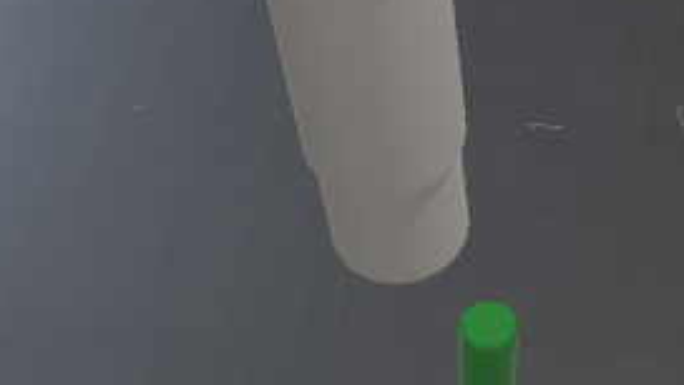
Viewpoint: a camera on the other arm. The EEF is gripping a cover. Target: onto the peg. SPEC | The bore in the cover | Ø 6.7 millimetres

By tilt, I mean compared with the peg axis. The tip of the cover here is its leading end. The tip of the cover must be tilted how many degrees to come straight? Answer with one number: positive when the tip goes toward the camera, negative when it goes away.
+3°

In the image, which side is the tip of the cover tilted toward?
Right

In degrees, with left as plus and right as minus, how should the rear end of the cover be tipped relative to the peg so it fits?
-4°

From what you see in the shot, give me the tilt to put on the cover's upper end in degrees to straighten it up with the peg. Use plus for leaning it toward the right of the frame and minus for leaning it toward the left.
4°

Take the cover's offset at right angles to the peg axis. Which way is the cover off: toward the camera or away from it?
Away from the camera, 1.7 mm.

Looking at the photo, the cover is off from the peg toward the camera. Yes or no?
No

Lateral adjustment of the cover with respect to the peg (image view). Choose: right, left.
Right

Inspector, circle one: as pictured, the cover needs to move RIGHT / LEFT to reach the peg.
Right
